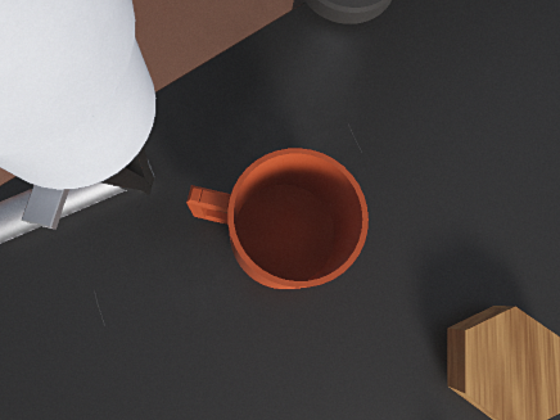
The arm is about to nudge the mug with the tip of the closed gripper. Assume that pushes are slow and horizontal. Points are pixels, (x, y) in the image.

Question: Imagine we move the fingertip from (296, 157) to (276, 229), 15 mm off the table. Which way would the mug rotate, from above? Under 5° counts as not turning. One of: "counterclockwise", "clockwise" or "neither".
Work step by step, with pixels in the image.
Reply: In the image, it goes mostly down.
The center of mass is at (280, 225). Projected to the push's height, it's at (278, 229).
The push's line passes through the center of mass.
Pushing down, through the center of mass, slides it with almost no turn.
Answer: neither
